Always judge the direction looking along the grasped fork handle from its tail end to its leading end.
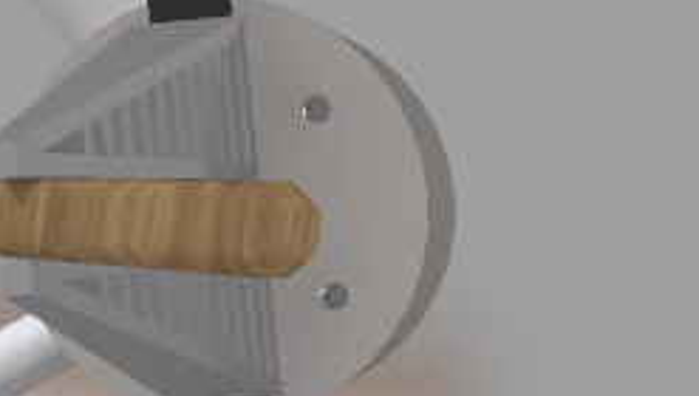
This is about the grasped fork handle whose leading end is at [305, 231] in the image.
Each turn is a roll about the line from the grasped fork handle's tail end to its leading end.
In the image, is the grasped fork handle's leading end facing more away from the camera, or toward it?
toward
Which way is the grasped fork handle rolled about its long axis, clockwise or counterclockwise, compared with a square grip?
counterclockwise
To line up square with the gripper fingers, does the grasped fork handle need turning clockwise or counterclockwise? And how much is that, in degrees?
14° clockwise
